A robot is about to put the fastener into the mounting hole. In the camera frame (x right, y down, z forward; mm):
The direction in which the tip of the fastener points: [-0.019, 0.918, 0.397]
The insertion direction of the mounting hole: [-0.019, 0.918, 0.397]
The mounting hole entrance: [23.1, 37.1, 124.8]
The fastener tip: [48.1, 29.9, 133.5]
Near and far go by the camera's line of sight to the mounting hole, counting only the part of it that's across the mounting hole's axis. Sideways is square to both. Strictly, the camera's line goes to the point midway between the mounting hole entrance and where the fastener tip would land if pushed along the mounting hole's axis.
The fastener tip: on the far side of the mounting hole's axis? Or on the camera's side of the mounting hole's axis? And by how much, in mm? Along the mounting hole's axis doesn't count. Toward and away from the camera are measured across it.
19 mm to the far side

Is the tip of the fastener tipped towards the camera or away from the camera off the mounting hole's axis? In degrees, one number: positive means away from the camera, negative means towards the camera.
0

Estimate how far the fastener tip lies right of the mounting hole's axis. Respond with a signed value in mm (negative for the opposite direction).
20

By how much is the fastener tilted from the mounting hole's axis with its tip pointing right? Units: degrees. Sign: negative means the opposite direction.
0
